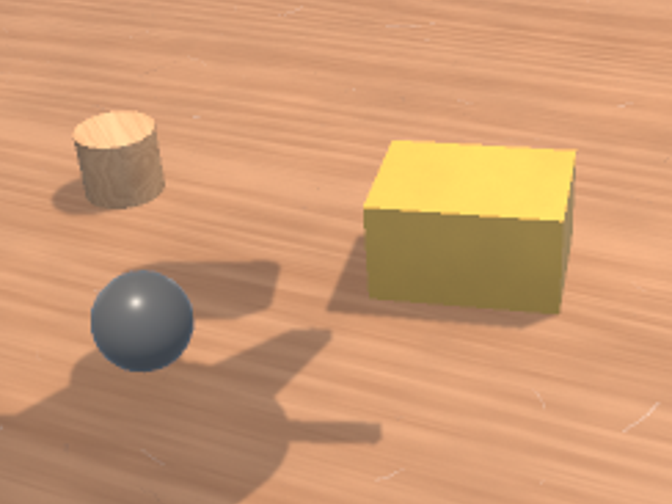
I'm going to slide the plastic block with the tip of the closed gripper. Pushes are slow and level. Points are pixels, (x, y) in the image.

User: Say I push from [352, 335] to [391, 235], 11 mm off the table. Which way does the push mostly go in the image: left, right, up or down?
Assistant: up

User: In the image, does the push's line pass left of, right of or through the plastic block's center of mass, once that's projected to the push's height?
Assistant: Left of it

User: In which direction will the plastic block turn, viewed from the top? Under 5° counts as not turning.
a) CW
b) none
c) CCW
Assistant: a
